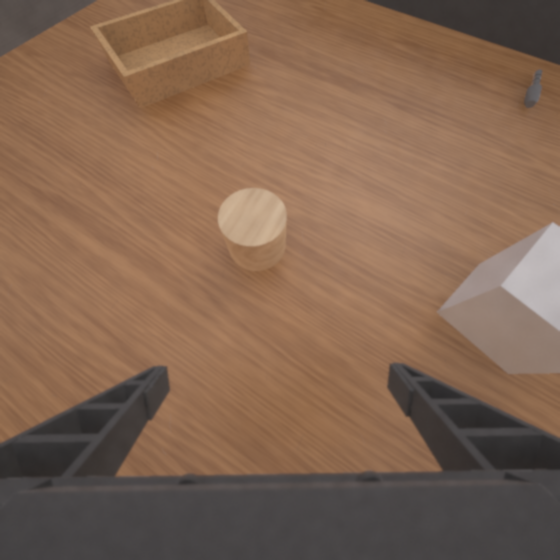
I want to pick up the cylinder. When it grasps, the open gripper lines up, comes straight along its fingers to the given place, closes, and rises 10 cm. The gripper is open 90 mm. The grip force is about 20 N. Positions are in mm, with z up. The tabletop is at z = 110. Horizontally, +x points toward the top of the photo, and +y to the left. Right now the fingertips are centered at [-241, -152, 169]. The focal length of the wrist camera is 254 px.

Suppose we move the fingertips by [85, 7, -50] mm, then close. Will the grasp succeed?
Yes
